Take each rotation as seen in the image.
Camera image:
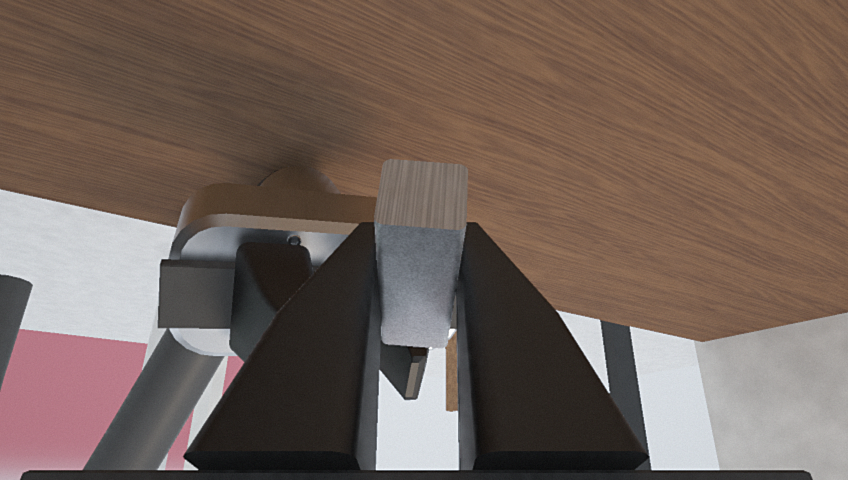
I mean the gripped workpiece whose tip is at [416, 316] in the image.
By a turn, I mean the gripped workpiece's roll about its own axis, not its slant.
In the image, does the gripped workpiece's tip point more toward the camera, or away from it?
away
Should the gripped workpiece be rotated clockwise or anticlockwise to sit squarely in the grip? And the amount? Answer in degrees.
4 degrees anticlockwise
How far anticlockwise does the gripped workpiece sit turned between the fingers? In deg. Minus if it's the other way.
-4
